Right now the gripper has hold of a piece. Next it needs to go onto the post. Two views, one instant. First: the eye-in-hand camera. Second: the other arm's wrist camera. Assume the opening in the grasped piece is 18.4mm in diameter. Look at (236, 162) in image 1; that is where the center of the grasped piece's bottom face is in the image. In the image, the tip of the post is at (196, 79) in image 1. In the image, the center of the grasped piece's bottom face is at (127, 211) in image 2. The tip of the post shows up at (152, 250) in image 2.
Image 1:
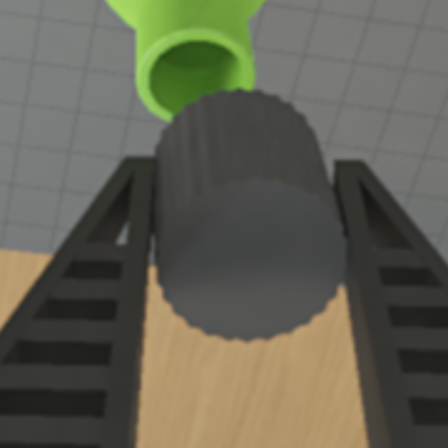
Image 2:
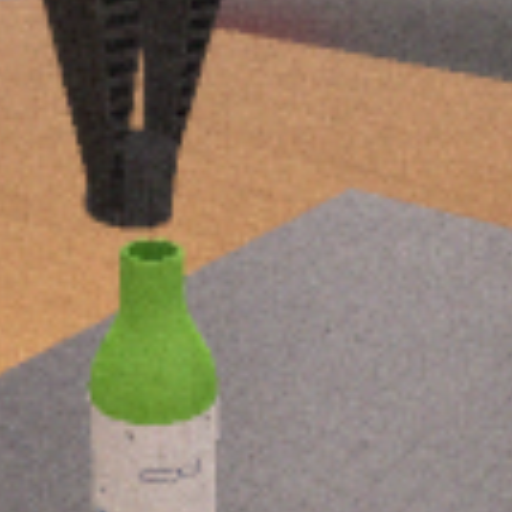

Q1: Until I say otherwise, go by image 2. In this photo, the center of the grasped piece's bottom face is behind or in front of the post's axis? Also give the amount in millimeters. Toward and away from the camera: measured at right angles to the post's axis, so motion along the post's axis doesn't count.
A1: 2 mm in front
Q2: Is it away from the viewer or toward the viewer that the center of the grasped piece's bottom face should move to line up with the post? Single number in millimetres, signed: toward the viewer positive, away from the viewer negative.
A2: -2
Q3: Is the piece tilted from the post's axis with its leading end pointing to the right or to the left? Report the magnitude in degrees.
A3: 7° left
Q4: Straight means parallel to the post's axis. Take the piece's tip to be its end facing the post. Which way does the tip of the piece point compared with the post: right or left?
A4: Left
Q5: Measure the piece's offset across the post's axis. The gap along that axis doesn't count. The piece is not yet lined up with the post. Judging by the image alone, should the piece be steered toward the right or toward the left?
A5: Toward the right
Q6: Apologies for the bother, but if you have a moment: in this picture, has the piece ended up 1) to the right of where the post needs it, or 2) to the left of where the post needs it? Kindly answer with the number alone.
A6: 2
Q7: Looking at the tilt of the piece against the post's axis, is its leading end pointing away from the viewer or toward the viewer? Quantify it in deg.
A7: 4° away
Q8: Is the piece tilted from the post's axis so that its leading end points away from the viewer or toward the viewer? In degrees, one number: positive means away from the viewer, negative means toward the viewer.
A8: 4
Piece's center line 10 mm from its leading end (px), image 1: (244, 213)
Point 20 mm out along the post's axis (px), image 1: (204, 185)
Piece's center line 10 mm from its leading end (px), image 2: (131, 174)
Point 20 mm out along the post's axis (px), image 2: (151, 176)
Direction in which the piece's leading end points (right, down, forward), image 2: [-0.15, 0.84, 0.51]
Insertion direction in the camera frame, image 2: [-0.04, 0.88, 0.47]
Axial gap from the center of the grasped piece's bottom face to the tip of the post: 12 mm
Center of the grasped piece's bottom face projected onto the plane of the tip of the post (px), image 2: (128, 253)
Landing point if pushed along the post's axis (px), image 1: (229, 103)
